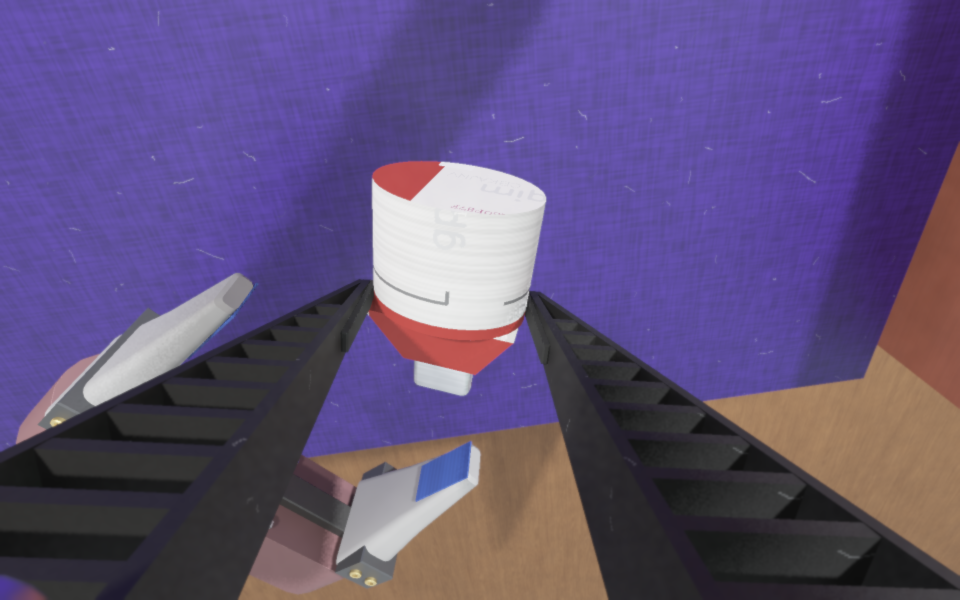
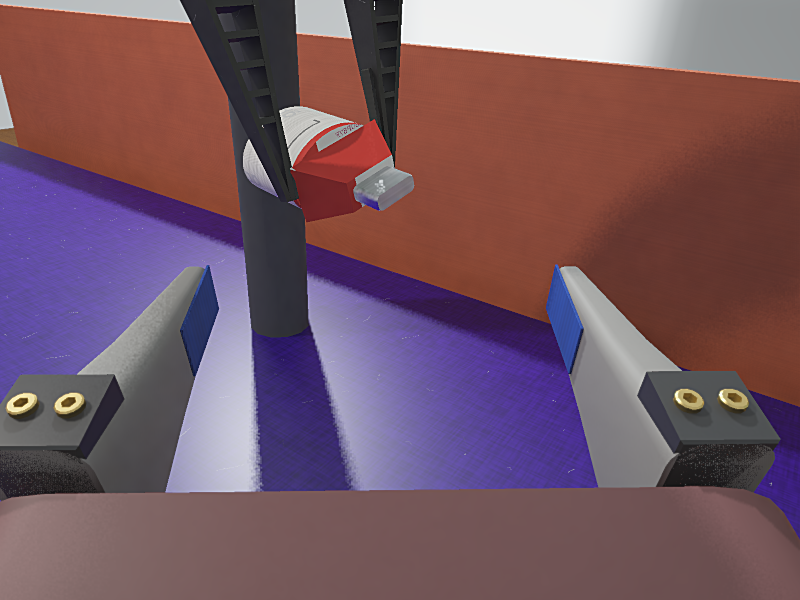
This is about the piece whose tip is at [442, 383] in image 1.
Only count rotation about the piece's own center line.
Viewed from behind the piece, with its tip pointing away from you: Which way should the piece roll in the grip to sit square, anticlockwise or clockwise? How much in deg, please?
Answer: anticlockwise, 14 degrees

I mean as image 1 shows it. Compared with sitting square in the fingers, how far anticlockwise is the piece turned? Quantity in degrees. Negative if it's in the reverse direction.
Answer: -14

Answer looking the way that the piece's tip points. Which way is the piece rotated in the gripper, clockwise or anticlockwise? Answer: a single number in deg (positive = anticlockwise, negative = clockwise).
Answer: -14

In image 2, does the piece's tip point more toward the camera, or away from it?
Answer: toward

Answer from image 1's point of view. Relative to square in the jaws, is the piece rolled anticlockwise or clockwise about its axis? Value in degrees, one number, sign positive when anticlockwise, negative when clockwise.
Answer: -14
